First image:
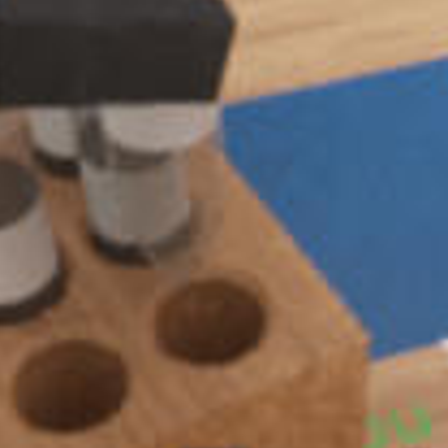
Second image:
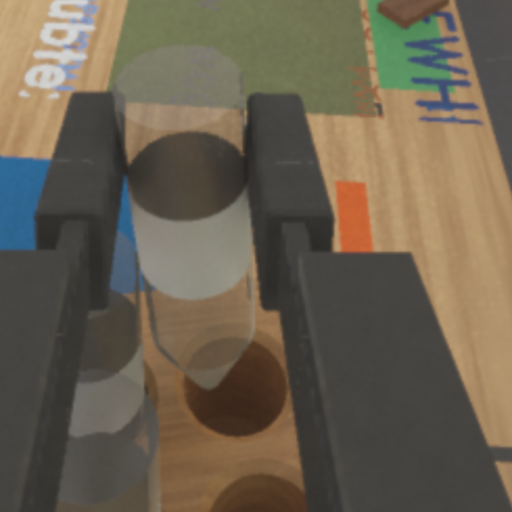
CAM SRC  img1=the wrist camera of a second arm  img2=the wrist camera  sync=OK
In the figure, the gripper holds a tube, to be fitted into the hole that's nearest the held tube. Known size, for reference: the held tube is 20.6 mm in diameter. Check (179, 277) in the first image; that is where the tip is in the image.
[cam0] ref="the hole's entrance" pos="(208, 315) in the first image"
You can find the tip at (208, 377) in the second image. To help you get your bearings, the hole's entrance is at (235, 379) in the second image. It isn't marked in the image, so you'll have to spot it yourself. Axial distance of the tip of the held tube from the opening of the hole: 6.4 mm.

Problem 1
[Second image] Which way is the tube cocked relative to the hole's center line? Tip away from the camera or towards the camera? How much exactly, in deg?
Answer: 1° towards
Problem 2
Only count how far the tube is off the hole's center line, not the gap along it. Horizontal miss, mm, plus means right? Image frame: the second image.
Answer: -5.7 mm
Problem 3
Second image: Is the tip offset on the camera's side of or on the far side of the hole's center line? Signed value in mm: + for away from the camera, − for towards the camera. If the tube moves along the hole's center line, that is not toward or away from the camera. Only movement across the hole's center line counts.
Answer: -3.8
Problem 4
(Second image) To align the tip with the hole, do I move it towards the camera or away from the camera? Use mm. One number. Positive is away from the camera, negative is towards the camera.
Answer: +3.8
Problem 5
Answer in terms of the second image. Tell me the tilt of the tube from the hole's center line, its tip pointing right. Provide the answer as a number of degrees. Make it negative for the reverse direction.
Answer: +5
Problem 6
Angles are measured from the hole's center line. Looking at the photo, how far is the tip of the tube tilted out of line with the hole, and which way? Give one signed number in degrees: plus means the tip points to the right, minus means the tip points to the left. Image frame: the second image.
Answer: 5°
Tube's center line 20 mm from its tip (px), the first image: (170, 198)
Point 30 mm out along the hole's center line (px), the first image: (197, 207)
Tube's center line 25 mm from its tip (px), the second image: (200, 300)
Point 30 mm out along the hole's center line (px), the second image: (241, 292)
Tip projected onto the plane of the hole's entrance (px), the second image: (207, 394)
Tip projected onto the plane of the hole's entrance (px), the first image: (182, 298)
